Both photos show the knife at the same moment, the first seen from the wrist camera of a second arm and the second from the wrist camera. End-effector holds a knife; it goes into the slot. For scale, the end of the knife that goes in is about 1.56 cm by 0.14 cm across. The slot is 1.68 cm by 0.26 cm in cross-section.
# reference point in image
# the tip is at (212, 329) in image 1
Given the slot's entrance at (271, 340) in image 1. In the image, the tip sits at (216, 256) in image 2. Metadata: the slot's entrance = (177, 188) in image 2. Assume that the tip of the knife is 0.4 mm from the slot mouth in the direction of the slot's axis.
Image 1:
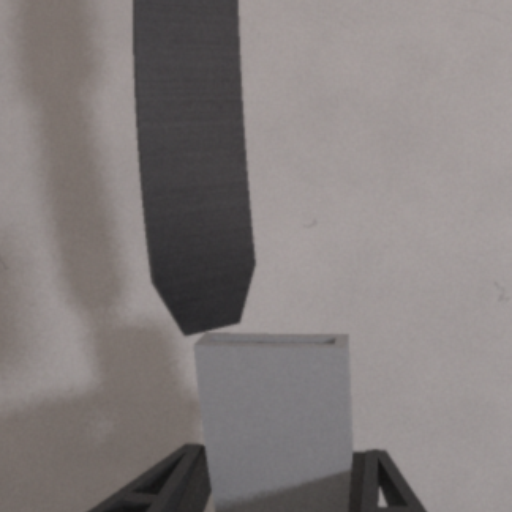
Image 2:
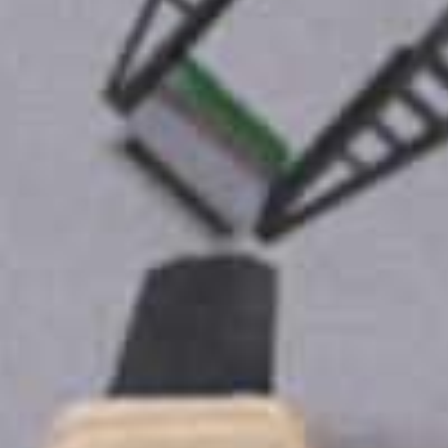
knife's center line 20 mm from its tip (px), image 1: (196, 184)
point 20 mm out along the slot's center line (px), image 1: (264, 188)
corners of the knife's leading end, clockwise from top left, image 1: (183, 335), (237, 322), (240, 323), (185, 336)
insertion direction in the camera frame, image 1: [0.01, 1.00, 0.09]
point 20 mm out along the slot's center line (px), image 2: (157, 223)
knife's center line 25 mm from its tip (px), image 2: (203, 321)
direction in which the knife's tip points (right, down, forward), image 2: [-0.08, -0.26, 0.96]
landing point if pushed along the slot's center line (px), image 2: (216, 256)
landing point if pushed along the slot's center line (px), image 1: (212, 332)
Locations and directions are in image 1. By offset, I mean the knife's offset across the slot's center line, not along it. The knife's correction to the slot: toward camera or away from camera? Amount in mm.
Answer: Toward camera, 5.2 mm.
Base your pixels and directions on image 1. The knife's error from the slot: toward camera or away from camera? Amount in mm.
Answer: Away from camera, 5.2 mm.
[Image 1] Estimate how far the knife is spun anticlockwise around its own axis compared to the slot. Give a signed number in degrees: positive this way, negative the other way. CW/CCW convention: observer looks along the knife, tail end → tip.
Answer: 44
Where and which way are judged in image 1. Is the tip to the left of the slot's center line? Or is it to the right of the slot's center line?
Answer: left
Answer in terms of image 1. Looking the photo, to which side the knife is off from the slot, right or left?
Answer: Left
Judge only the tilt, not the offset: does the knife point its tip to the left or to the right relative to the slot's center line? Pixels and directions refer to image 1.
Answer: right
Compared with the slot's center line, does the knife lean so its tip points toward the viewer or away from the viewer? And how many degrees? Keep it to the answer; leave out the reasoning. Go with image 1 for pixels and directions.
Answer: 1° toward
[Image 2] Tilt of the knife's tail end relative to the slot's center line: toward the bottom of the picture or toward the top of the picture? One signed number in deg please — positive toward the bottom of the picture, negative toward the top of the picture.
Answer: 3
